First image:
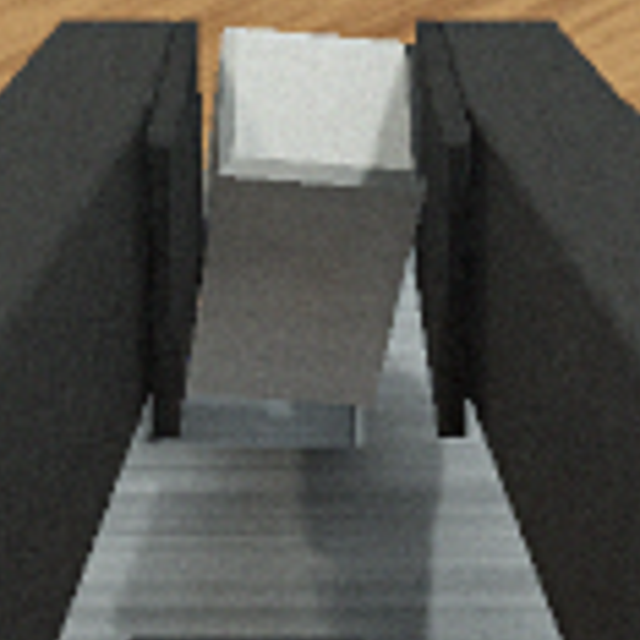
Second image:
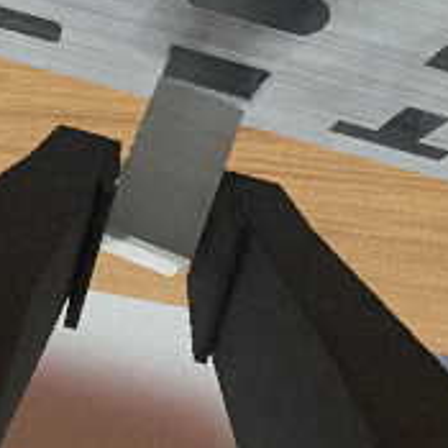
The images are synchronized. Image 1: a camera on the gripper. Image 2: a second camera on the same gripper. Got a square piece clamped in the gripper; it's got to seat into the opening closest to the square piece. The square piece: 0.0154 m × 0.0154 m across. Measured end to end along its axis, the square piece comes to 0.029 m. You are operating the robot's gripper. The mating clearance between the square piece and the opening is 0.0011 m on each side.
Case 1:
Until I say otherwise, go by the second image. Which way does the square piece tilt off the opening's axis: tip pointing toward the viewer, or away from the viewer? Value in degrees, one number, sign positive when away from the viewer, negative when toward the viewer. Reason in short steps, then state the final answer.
If it were straight, the square piece would be seen about 70° from end-on
It's seen about 70° from end-on
Its back end leans 70 - 70 = 0°
Final answer: 0
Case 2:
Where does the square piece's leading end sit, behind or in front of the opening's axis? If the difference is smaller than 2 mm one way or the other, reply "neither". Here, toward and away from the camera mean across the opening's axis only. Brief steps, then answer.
The second image: tip at x=196, y=103, opening at x=213, y=76
The first image: tip at x=279, y=330, opening at x=253, y=352
Let g be the gap along the axis, d the offset away from the second image's camera, and s the offset to the right in the second image
s ≈ -2.0 mm
In the second image it looks 5.2 mm out along the axis: 0.93 g + 0.36 d = 5.2
In the first image it looks 1.7 mm out along the axis: 0.6 g + 0.8 d - 0.06 s = 1.7
Solving: g = 6.8 mm, d = -3.1 mm
Final answer: In front
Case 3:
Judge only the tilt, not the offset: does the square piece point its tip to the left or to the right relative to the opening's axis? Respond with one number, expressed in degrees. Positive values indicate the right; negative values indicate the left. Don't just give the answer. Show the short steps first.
Tip at x=196, y=103
20 mm back along its center line: x=156, y=207
If it were straight, that would be at x=170, y=212
The difference has a component of 14.6 px to the left
At about 5.97 px/mm, that's 14.6 / 5.97 = 2.4 mm
Its back end leans asin(2.4 / 20) = 7° that way, so its tip points to the right
Final answer: 7
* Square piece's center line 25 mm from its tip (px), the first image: x=316, y=129
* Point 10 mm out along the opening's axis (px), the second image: x=201, y=128
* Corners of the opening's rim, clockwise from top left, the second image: x=174, y=46, x=272, y=73, x=248, y=104, x=160, y=79
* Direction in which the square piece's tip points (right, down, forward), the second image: [0.35, -0.86, 0.37]
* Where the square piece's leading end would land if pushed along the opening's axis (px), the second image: x=204, y=68
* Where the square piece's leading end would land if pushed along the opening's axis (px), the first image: x=279, y=379
